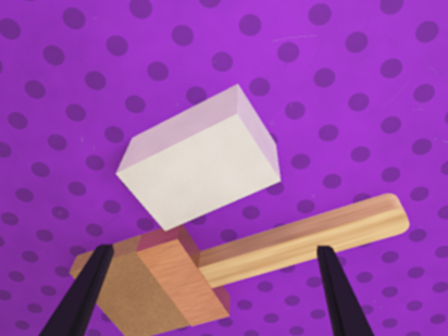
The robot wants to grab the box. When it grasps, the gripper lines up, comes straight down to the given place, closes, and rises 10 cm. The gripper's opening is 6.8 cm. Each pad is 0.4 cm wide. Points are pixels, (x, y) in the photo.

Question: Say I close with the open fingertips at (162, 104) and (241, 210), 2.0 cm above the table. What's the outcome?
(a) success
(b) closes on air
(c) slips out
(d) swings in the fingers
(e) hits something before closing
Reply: a
